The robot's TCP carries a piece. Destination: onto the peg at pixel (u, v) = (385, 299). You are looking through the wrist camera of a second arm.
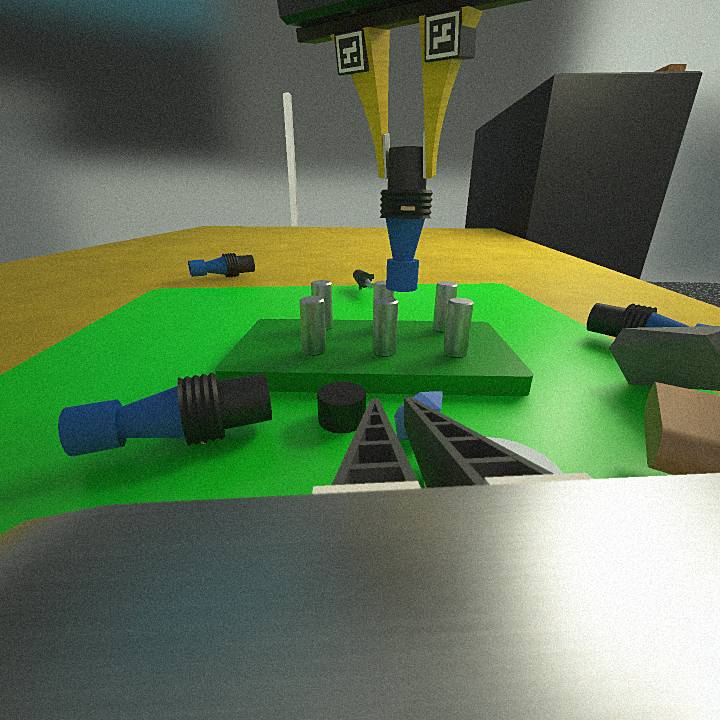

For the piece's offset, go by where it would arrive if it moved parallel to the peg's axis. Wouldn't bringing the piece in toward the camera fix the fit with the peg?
Yes
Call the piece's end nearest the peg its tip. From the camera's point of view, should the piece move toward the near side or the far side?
Toward the near side.
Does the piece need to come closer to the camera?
Yes.
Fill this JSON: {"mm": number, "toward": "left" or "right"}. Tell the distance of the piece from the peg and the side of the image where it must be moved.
{"mm": 9.6, "toward": "left"}
